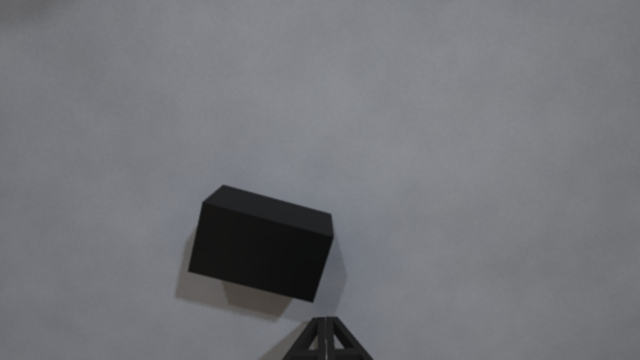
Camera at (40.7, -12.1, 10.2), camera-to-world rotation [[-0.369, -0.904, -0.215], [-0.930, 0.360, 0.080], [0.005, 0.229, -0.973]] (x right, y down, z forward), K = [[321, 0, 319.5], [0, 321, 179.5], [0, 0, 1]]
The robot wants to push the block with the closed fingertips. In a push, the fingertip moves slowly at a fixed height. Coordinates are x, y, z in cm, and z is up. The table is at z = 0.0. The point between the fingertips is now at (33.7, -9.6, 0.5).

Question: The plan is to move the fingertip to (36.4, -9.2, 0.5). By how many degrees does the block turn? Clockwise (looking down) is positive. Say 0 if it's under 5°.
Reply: -17

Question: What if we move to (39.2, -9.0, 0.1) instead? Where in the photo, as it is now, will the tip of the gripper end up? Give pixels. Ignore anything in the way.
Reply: (248, 183)

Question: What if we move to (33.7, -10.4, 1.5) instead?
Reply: (352, 336)
